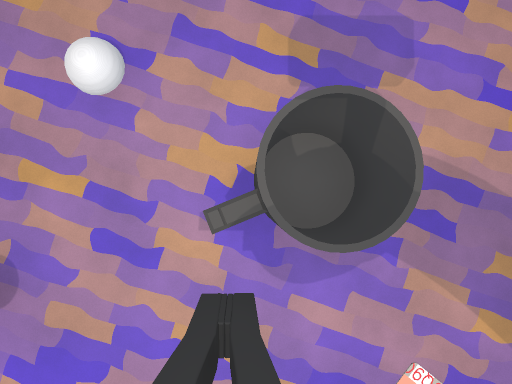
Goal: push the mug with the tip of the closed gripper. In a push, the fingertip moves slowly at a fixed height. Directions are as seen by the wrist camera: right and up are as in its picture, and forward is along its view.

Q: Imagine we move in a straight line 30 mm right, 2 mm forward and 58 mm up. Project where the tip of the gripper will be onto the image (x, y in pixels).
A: [292, 183]

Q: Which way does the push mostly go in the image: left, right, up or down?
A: up

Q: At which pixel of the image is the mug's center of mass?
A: [307, 180]

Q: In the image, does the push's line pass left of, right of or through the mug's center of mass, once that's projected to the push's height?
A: Left of it

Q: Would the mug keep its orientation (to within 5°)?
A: No.
